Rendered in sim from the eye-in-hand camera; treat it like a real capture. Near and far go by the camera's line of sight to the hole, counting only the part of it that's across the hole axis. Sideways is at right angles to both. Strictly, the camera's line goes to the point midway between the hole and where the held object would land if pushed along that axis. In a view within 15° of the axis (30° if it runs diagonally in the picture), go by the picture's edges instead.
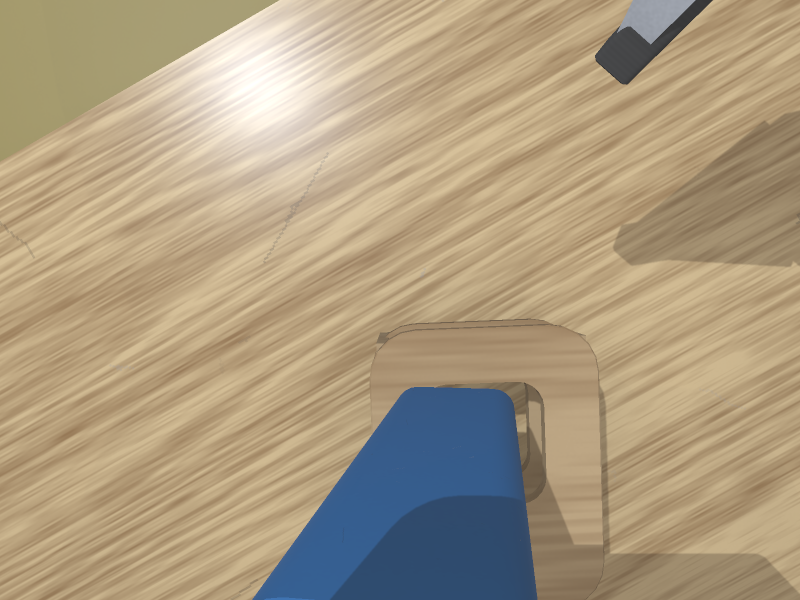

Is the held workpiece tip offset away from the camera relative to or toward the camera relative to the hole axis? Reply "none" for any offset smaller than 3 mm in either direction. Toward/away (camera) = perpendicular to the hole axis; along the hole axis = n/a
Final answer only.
toward
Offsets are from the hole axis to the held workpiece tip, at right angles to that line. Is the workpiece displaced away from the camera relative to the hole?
No
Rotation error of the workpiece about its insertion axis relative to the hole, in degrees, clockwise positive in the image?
+2.3
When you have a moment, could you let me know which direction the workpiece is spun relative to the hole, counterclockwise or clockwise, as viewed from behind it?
Clockwise
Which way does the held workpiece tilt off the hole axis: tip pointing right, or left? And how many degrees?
right, 8.3°
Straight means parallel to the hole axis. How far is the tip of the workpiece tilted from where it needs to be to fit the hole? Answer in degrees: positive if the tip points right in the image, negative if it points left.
+8.3°
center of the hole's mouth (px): [483, 444]
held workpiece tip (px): [454, 445]
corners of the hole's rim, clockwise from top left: [419, 385], [543, 380], [547, 502], [424, 507]
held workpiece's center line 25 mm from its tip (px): [447, 479]
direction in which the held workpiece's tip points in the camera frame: [0.15, -0.06, 0.99]
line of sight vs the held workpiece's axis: 16.3°
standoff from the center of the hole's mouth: 13 mm
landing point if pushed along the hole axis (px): [450, 433]
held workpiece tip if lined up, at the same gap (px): [490, 457]
